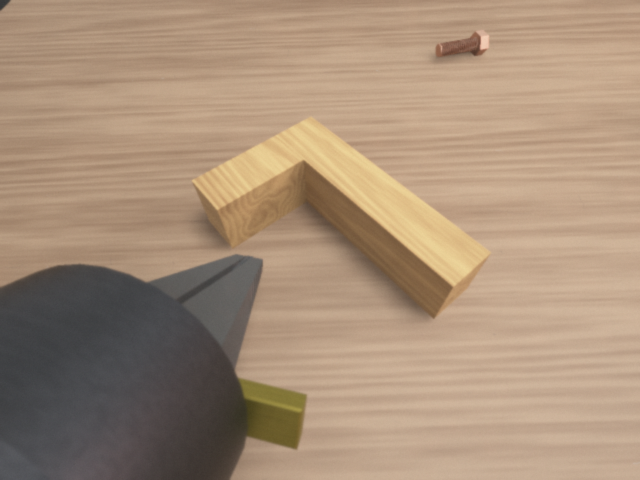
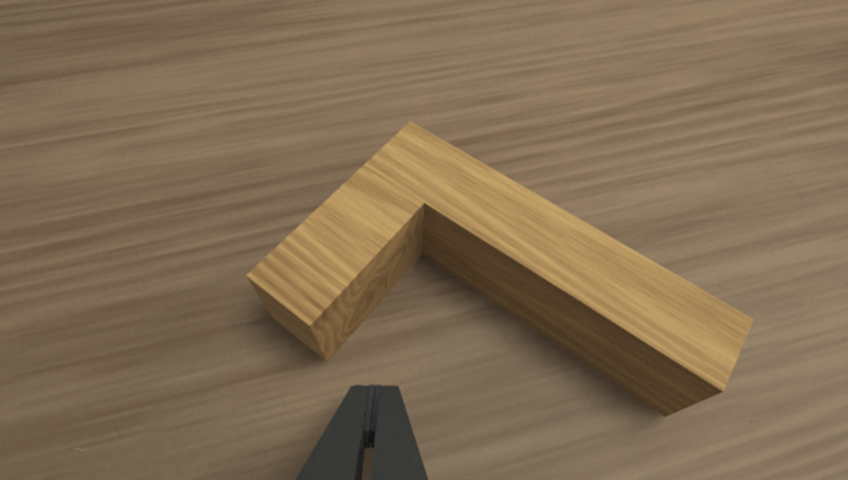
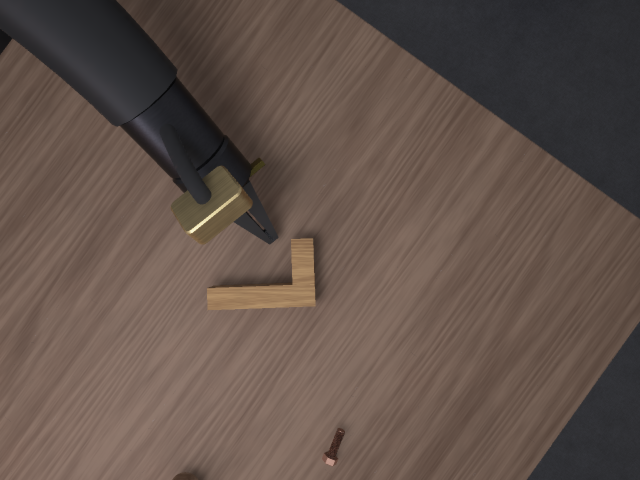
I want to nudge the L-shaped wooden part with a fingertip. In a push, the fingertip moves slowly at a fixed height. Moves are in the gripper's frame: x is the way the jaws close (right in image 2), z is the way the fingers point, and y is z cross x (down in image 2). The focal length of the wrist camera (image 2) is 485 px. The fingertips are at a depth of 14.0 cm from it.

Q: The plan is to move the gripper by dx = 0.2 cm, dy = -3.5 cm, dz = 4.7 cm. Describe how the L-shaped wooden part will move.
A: It slides, and turns clockwise by about 20° (seen from above).

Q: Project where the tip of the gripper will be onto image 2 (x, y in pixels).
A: (388, 221)

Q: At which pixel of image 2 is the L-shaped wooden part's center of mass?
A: (476, 261)

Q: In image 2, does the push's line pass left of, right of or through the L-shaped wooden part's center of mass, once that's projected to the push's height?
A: Left of it
